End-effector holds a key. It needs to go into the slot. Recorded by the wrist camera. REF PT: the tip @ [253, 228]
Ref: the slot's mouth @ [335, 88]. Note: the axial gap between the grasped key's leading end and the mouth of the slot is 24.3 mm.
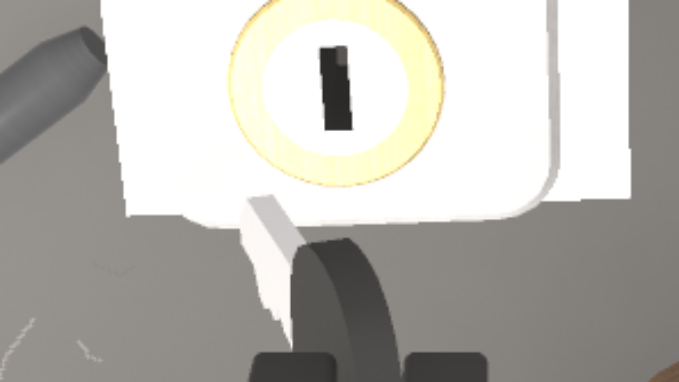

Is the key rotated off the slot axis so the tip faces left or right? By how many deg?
19° left

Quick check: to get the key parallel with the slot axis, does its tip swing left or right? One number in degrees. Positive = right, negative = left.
+19

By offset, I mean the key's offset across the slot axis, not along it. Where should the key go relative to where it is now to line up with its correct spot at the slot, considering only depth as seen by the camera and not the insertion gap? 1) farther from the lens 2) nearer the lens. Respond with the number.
2

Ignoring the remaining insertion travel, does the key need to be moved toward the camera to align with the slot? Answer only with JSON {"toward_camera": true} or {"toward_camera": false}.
{"toward_camera": true}

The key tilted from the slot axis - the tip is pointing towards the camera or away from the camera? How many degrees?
6° away

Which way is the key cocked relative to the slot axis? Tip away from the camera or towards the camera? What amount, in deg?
6° away

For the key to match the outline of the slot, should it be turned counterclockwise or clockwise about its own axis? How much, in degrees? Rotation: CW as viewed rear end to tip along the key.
2° counterclockwise

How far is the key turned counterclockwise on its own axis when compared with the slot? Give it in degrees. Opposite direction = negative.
-2

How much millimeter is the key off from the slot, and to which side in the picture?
5 mm to the left

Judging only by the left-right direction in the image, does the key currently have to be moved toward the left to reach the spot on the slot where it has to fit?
No

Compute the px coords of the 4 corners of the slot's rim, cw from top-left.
[318, 46], [346, 45], [352, 129], [325, 130]

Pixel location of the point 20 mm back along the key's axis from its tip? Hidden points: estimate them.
[312, 319]

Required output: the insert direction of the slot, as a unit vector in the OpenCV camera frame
[0.00, -0.43, 0.91]

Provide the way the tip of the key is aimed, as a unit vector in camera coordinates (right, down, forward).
[-0.34, -0.39, 0.86]

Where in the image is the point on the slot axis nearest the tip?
[317, 182]

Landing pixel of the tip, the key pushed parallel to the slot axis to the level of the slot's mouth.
[278, 130]
